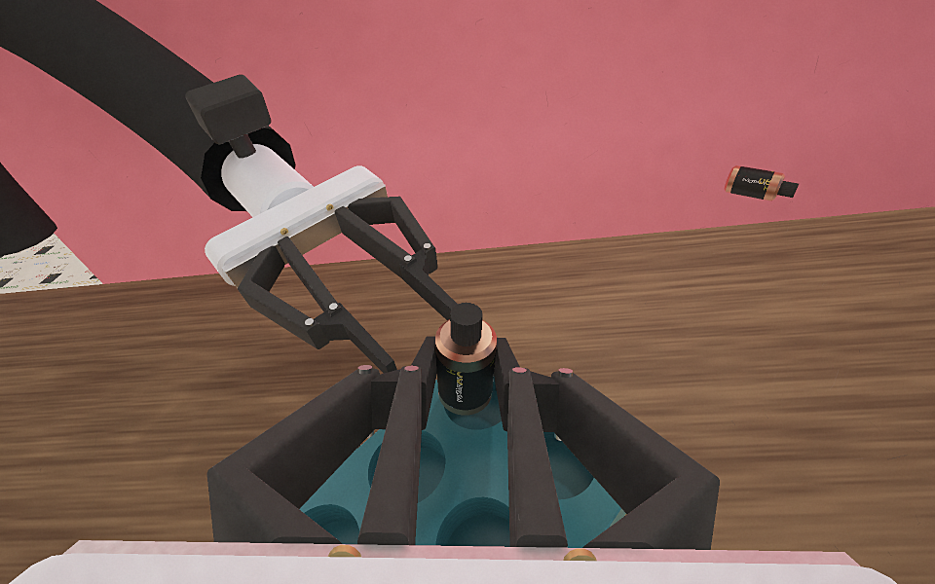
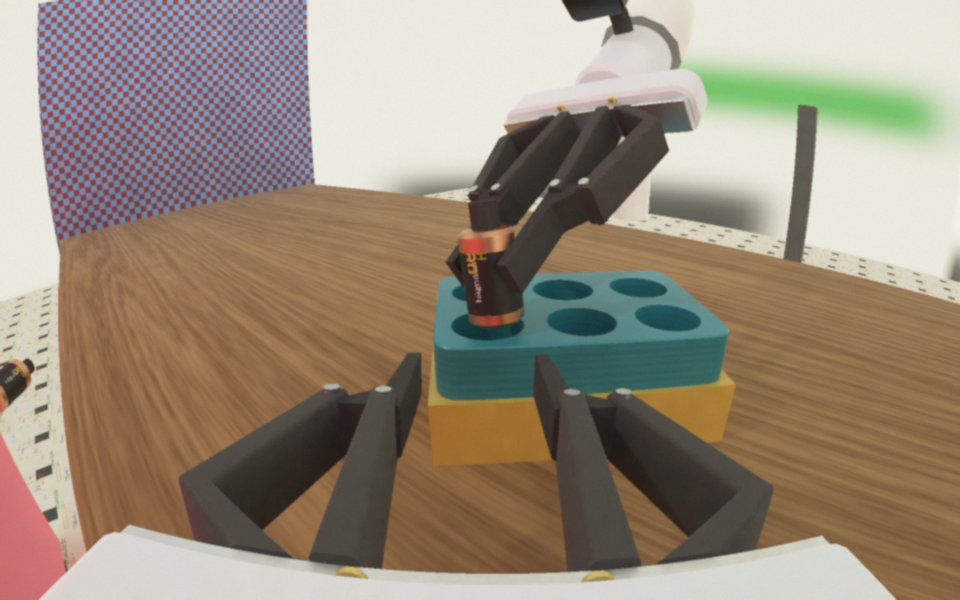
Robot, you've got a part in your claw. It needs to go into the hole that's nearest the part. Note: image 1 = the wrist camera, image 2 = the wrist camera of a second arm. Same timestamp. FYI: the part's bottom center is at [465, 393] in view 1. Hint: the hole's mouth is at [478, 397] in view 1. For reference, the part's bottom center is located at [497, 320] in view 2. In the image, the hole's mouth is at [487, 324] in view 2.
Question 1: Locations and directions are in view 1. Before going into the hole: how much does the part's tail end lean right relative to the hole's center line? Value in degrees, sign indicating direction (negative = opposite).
8
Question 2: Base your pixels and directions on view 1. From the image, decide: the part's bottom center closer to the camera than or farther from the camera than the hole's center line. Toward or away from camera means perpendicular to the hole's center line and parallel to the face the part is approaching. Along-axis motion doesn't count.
farther
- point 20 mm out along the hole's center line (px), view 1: [473, 371]
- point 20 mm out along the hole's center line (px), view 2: [487, 283]
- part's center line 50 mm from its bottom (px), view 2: [483, 208]
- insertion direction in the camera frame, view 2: [0.02, 0.93, 0.36]
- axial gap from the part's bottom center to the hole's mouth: 3.6 mm
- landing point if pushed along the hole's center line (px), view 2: [497, 328]
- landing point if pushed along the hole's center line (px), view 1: [466, 398]
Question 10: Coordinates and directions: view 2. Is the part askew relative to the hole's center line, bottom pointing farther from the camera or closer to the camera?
closer
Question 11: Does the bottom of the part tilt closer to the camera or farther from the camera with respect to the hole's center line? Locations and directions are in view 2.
closer
